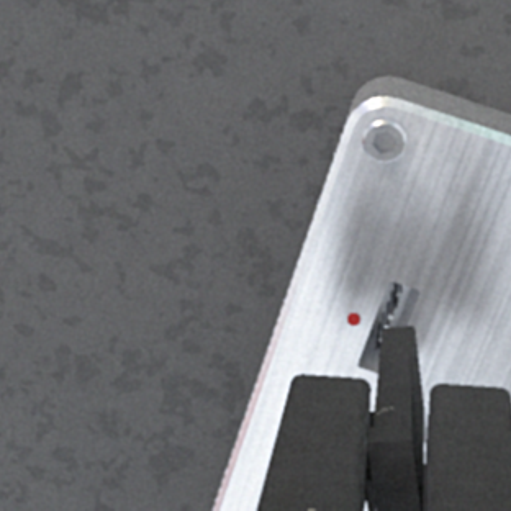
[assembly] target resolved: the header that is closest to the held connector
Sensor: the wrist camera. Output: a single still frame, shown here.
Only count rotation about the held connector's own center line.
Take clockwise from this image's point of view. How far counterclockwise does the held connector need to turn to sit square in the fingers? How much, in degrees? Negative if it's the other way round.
-9
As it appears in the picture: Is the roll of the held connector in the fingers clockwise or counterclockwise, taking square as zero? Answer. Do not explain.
Counterclockwise
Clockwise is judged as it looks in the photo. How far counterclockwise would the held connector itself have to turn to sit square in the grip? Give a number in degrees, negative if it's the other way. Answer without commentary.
-9
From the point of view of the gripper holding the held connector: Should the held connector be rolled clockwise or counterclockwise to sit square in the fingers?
Clockwise
